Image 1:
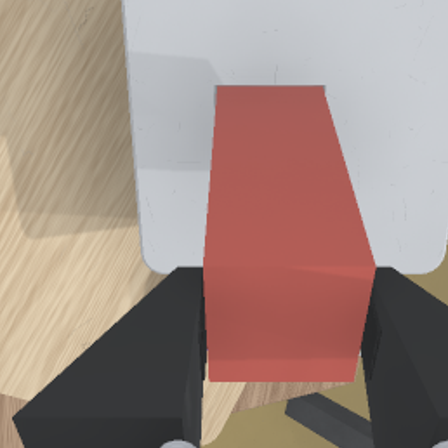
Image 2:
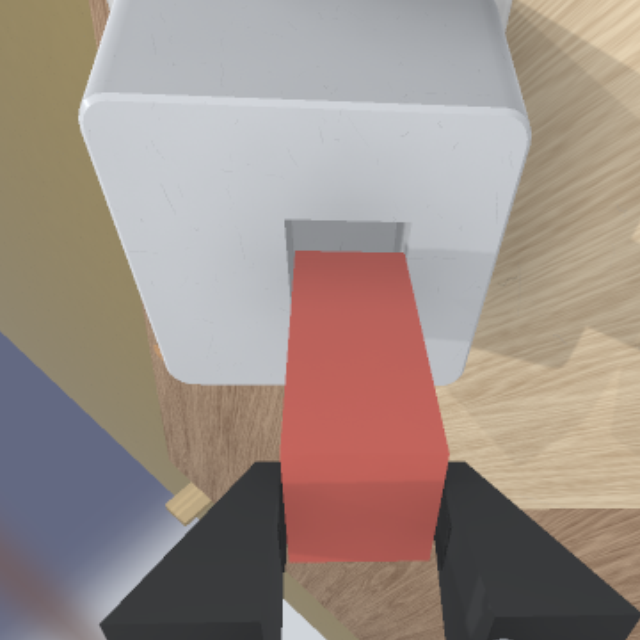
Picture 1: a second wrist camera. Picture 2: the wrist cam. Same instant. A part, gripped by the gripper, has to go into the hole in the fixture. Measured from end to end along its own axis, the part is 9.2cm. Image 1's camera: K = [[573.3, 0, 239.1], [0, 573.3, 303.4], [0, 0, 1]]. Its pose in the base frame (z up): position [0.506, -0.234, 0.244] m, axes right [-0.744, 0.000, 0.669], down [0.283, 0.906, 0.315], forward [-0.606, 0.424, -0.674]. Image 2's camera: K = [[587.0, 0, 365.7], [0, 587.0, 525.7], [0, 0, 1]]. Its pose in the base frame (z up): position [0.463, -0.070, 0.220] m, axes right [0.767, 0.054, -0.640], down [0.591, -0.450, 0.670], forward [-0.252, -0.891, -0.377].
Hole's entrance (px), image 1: (268, 142)
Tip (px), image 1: (268, 135)
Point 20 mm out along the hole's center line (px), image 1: (271, 153)
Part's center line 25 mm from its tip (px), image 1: (271, 172)
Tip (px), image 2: (349, 304)
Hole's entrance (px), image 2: (346, 274)
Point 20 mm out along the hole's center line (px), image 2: (348, 320)
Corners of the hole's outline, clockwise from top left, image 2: (284, 219), (411, 222), (398, 319), (291, 317)
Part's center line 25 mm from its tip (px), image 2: (351, 345)
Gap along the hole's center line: 9 mm
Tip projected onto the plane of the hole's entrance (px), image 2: (348, 283)
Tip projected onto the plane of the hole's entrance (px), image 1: (266, 131)

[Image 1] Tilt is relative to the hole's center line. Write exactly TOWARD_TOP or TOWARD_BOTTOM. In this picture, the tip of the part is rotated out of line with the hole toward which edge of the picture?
TOWARD_TOP

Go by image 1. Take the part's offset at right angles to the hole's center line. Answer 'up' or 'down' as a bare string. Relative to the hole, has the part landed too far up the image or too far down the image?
up

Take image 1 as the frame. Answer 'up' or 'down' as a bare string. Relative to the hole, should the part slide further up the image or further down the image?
down

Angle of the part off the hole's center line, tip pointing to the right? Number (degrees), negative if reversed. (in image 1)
0
